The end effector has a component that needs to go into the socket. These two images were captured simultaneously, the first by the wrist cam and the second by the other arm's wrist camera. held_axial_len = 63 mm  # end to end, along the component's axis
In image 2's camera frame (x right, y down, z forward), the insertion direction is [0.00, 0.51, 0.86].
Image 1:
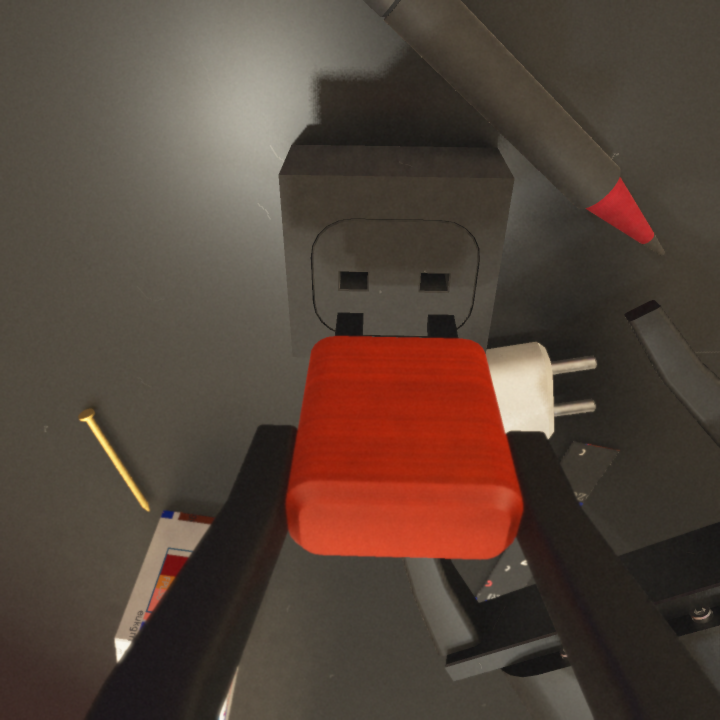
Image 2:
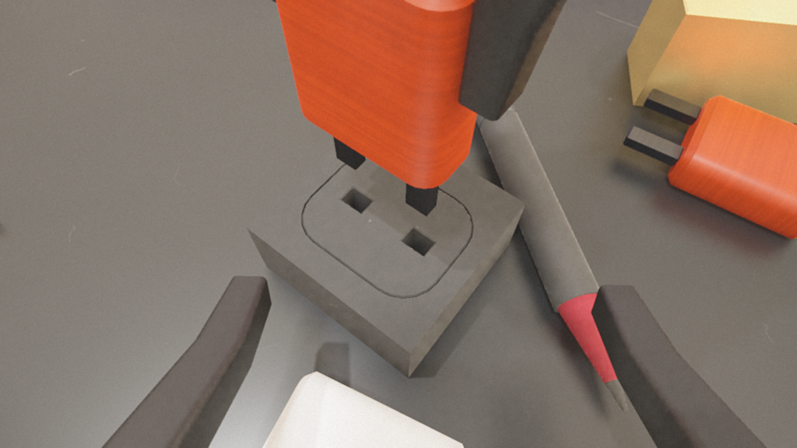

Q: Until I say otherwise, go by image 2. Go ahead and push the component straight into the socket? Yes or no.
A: Yes. It's lined up and straight, so guide it straight in.
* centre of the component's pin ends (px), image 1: (395, 319)
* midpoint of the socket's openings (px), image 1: (393, 282)
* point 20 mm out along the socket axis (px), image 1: (395, 321)
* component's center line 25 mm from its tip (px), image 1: (397, 382)
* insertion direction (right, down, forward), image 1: [0.03, -0.59, 0.81]
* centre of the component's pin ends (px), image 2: (385, 182)
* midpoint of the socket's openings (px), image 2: (386, 220)
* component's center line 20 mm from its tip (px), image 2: (383, 128)
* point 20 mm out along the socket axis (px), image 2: (385, 178)
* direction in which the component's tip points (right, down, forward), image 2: [0.00, 0.51, 0.86]
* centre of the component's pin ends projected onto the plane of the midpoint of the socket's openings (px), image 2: (386, 220)
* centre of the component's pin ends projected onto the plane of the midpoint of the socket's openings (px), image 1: (393, 282)
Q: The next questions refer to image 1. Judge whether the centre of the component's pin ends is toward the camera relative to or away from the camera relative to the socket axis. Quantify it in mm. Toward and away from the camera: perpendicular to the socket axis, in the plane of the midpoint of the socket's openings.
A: 0.2 mm away
